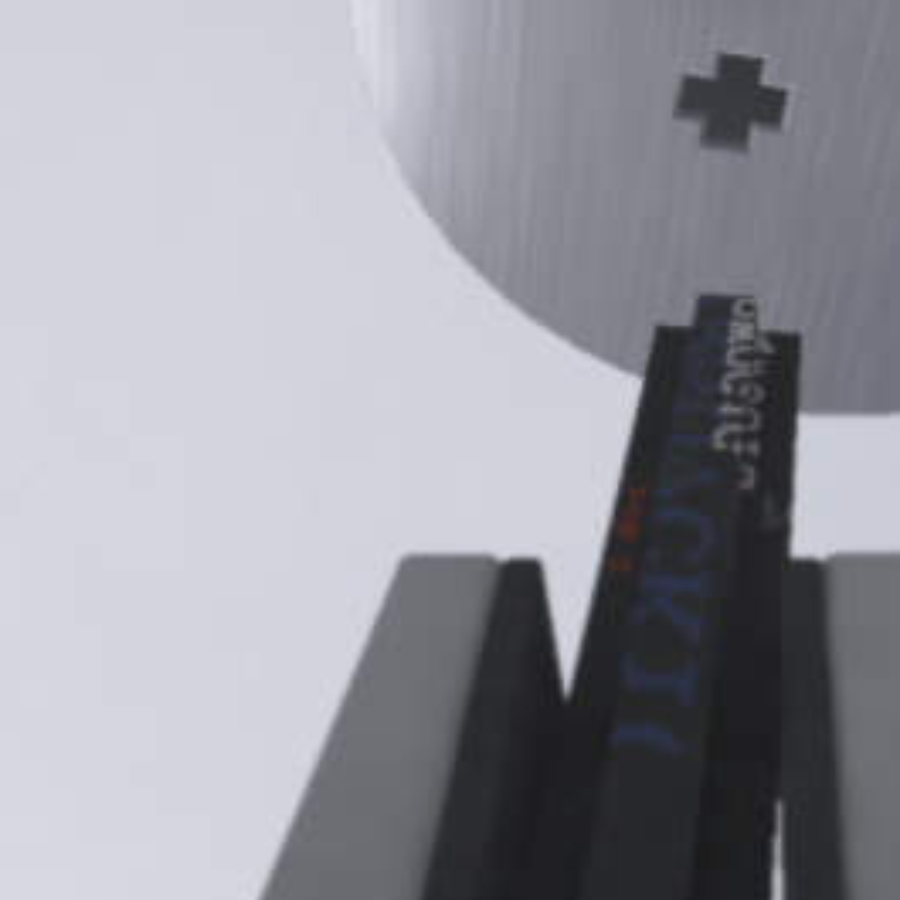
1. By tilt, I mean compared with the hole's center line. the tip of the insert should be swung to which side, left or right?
left
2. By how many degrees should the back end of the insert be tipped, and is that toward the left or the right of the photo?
5°, toward the right.
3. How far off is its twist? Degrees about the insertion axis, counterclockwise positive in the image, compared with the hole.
+10
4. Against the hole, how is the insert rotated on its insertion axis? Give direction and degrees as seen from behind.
Anticlockwise 10°
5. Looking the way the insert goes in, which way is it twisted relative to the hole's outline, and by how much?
Counterclockwise, 10°
